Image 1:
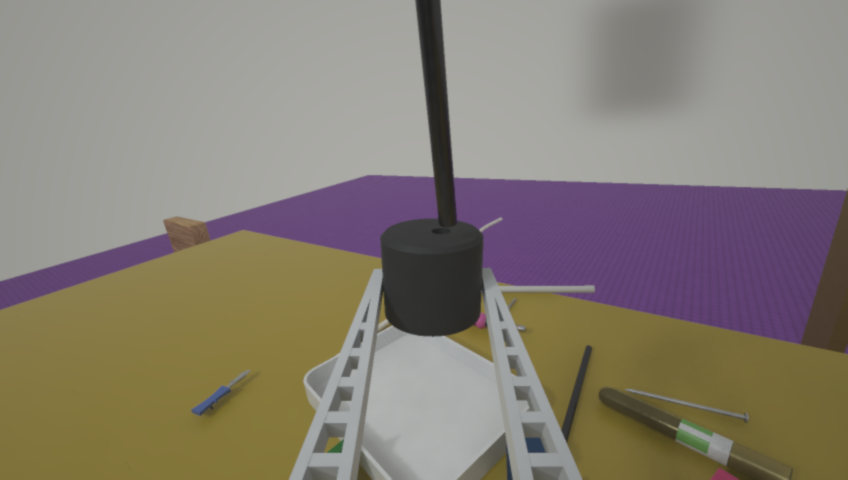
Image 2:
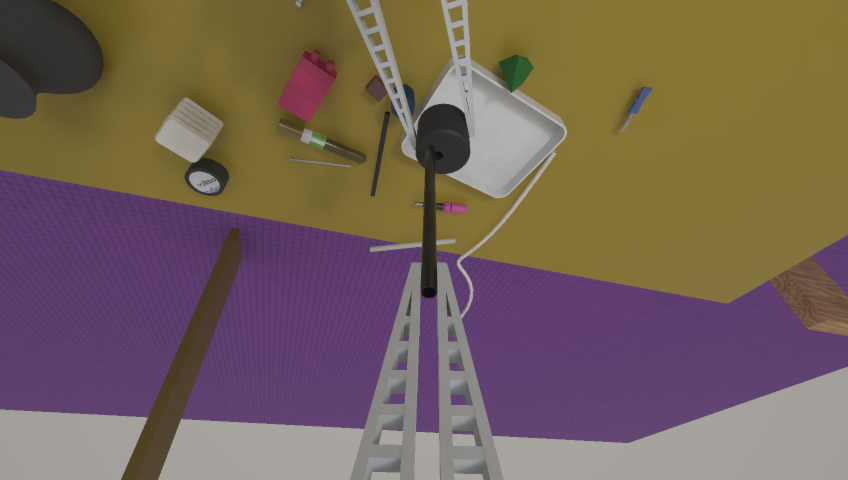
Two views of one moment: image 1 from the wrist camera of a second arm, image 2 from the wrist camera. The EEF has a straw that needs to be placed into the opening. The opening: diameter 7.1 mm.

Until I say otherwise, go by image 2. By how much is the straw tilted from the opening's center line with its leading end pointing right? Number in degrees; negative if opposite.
-1
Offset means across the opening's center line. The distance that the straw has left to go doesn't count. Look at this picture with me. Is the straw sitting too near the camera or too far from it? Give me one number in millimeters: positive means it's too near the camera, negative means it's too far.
+9.8 mm
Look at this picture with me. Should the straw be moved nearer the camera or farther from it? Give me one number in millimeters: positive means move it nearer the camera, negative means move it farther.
-9.8 mm
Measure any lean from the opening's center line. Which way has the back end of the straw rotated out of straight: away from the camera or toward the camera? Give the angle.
Toward the camera, 14°
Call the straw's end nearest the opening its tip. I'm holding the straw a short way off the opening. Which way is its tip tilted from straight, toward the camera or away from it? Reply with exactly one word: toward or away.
away
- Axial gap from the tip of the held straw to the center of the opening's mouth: 6.3 mm
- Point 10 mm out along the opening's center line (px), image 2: (437, 165)
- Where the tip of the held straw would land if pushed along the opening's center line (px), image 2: (430, 143)
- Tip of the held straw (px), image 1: (448, 222)
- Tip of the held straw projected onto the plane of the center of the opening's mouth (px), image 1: (447, 241)
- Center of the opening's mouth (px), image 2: (437, 155)
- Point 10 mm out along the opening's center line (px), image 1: (441, 203)
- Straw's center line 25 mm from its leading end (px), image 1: (441, 147)
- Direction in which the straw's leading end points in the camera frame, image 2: [0.02, -0.59, 0.81]
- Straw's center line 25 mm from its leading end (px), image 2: (430, 166)
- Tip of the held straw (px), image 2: (430, 149)
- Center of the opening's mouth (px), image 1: (441, 231)
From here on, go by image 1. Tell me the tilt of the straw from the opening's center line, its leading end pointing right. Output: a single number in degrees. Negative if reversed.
5
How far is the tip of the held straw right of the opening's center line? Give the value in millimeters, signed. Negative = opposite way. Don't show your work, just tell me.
2.3
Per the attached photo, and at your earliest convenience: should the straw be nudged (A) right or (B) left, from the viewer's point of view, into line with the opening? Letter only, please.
B
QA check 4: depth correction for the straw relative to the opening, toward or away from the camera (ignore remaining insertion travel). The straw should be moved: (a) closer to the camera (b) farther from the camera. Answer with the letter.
b
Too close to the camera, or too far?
Too close.
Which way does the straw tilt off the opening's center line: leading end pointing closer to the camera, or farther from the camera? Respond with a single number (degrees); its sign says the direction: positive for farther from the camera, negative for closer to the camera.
14
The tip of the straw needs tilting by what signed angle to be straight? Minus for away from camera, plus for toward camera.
+14°
